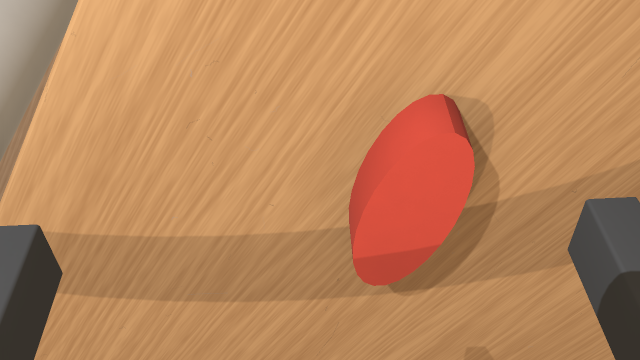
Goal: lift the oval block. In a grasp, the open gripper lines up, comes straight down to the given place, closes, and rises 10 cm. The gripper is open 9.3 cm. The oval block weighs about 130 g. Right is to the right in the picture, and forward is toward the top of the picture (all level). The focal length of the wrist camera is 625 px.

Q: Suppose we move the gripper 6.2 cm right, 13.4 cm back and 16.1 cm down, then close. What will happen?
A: It's held firmly, and lifts cleanly.

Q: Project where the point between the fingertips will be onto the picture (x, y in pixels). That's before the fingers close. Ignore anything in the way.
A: [425, 173]

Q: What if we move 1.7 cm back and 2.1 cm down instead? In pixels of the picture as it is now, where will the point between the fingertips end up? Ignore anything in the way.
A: [312, 217]

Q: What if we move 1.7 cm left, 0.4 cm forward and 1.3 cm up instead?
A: [209, 286]

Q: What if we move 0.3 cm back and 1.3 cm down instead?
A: [313, 197]
